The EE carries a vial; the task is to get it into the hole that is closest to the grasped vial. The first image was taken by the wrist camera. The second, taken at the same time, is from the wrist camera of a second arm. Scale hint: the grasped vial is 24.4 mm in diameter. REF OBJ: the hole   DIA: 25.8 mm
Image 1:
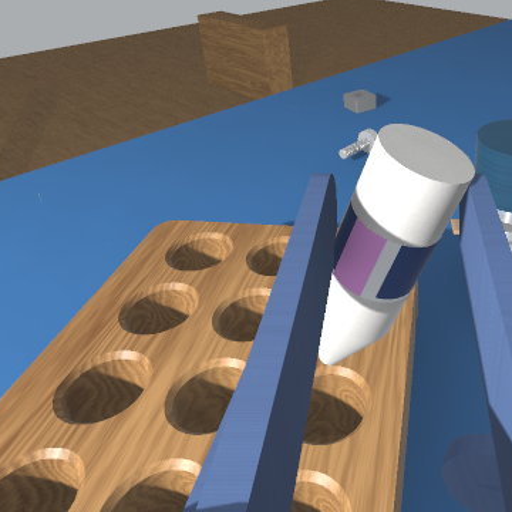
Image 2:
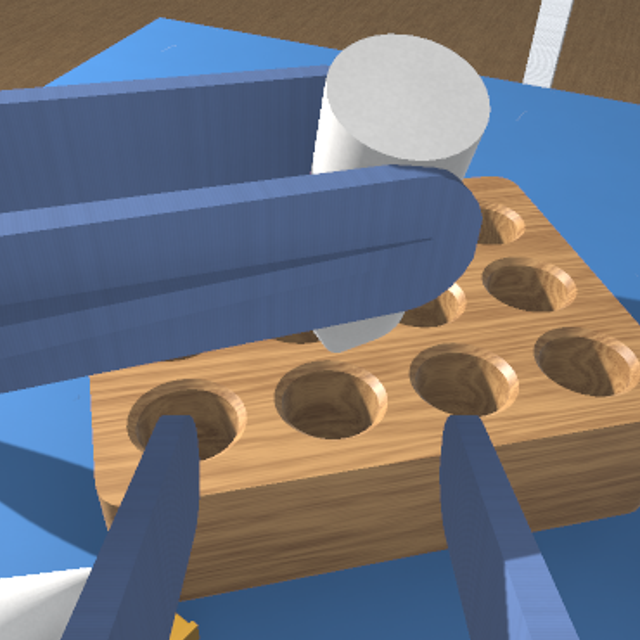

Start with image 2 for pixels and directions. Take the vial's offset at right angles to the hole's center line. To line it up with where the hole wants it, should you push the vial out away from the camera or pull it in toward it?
Push out

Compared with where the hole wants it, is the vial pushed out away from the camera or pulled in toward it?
Pulled in

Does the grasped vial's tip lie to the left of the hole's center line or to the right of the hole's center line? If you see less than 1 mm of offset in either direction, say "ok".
ok

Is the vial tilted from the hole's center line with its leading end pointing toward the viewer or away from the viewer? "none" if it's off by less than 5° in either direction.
away

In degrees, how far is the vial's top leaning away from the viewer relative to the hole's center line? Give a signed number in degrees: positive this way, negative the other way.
-21

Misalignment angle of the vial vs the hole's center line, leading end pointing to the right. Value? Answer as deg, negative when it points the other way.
-6
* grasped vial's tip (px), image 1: x=328, y=356
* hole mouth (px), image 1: x=325, y=402
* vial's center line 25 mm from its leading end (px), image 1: x=356, y=299
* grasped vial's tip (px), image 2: x=335, y=341
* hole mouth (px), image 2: x=330, y=397
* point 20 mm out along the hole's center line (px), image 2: x=335, y=338
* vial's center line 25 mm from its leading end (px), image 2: x=352, y=283
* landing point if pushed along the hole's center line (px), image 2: x=331, y=404
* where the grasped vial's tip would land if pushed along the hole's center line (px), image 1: x=332, y=404
